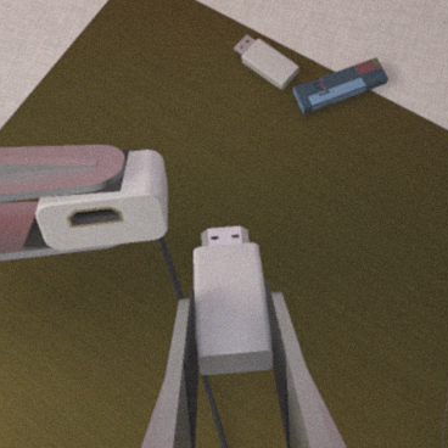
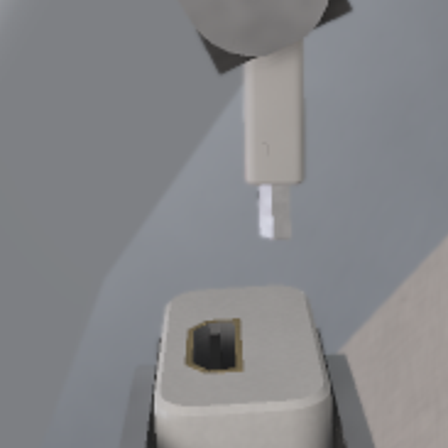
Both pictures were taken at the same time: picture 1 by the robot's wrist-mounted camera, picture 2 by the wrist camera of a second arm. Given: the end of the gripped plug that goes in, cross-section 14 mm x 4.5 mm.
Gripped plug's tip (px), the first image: (224, 232)
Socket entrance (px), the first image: (94, 216)
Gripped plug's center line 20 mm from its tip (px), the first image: (229, 284)
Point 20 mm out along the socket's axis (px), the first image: (86, 266)
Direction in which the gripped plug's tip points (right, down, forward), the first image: [-0.07, -0.61, 0.79]
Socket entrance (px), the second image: (214, 345)
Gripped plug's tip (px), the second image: (274, 226)
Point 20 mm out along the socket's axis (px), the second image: (204, 182)
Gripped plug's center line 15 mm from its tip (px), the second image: (272, 131)
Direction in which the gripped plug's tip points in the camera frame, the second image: [0.01, 0.99, 0.16]
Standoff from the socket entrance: 3.1 mm
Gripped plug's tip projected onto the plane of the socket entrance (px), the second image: (275, 245)
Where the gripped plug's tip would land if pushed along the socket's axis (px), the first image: (223, 225)

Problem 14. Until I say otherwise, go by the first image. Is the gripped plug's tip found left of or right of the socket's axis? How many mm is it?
38.8 mm right

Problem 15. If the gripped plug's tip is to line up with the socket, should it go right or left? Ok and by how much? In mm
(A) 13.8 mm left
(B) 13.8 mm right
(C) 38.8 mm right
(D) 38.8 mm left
D

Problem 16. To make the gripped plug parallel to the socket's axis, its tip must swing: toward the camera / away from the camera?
Away

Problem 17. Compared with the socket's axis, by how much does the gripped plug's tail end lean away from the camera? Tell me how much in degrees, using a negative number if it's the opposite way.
2

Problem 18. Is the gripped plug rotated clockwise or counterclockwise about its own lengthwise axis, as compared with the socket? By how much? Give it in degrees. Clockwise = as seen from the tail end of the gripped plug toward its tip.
1 degree clockwise

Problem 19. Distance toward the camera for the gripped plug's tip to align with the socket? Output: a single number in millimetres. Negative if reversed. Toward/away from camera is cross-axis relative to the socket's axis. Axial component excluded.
3.5

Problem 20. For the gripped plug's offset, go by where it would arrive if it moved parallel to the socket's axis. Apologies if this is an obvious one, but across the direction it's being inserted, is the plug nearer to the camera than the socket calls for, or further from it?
further

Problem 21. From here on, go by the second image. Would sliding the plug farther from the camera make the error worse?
Yes
